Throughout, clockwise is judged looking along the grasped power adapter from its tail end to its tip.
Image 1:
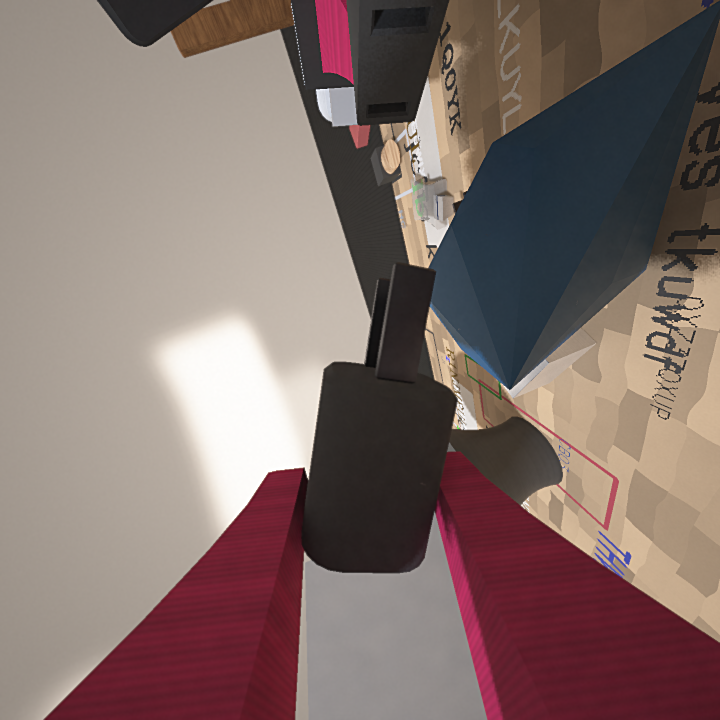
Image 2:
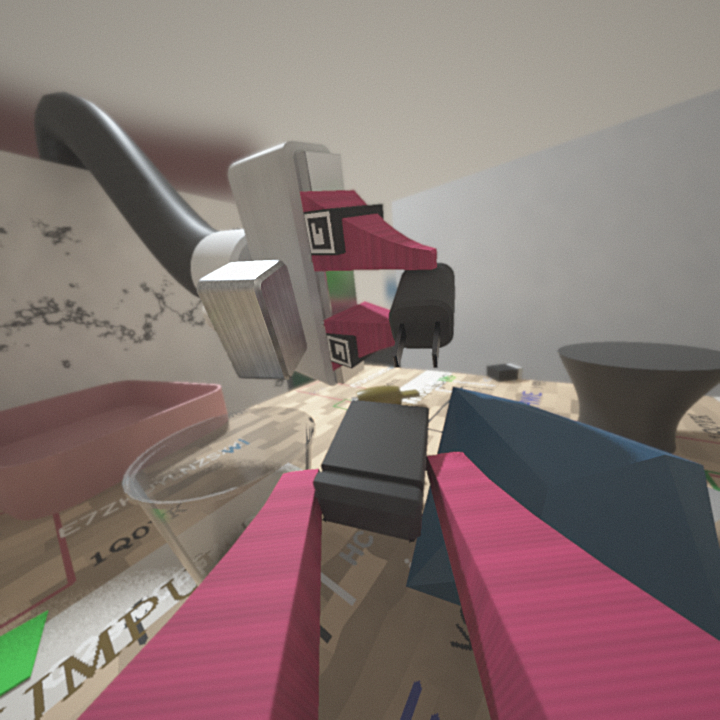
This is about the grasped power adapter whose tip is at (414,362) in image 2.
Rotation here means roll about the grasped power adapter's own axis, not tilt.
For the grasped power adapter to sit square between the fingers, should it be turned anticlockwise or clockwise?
Anticlockwise
